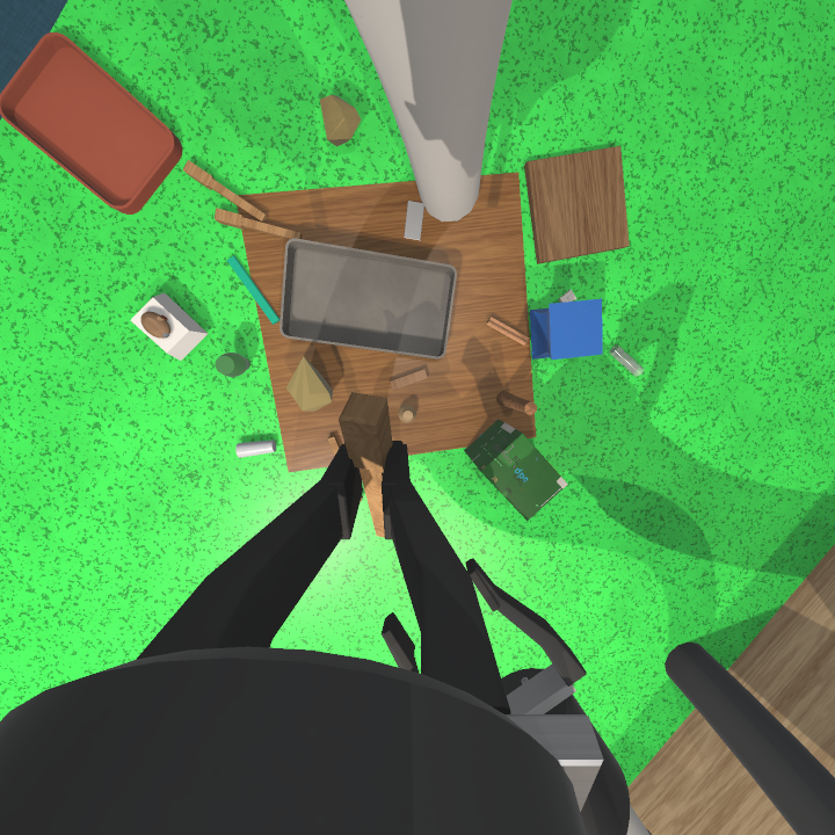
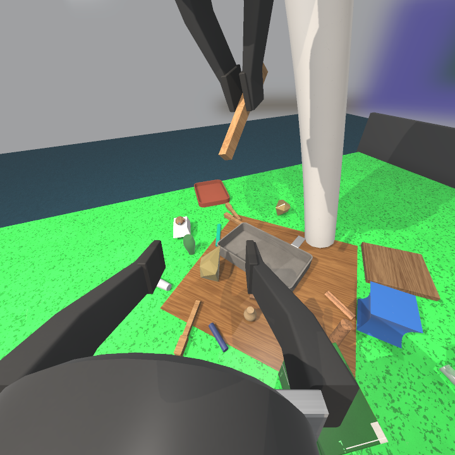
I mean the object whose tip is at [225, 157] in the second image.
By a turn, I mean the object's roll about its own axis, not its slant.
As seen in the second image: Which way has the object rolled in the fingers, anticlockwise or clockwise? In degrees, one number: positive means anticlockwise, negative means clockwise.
+12.5
